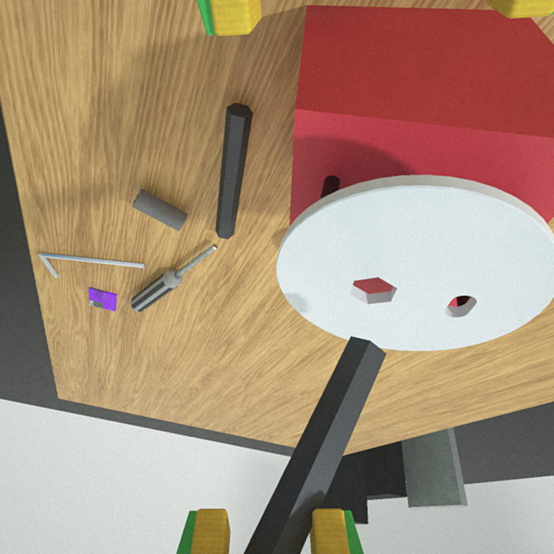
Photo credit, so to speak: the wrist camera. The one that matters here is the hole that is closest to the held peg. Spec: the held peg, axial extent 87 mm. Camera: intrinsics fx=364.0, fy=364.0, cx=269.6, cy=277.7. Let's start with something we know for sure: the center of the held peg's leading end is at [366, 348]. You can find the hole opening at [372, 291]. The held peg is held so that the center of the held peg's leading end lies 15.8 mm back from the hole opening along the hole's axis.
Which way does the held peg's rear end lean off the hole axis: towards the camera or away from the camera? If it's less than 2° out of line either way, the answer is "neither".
Away
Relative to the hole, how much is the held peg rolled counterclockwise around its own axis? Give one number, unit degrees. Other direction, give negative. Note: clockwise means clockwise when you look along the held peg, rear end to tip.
0
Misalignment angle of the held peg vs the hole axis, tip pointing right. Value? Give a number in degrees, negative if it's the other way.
18
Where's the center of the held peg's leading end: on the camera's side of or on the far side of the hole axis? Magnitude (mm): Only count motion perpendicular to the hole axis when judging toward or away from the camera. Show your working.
Tip at [366, 348], hole at [372, 291]
Gap along the axis ≈ 15.8 mm
Pushed straight in, it lands at [369, 304]
Its miss has a component of 13.1 px away from the camera
Scale that way ≈ 1.83 px/mm
Offset = 13.1 / 1.83 = 7.2 mm
=> Far side, 7.2 mm
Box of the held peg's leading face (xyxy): [348, 336, 386, 360]
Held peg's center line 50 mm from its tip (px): [285, 524]
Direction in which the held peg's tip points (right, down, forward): [0.50, -0.75, 0.43]
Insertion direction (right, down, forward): [0.22, -0.79, 0.58]
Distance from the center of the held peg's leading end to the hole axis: 7.2 mm
